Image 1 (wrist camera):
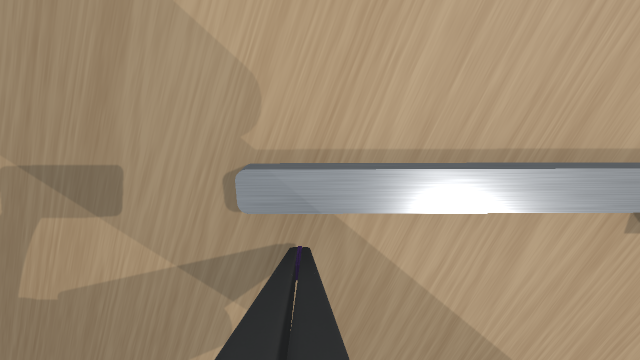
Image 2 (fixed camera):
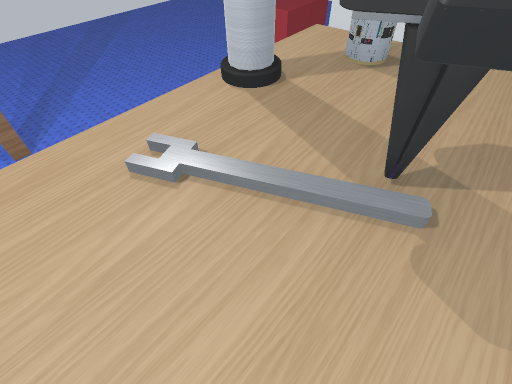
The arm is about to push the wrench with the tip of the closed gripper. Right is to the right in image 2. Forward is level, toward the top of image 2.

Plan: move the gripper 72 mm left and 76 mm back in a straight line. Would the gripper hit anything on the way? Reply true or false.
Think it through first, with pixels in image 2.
Path of the gripper's tip: [390, 175] to [324, 249]
Height above the table: 9 mm to 9 mm
After 22 mm, a finger hits the wrench at [378, 188].
Answer: true
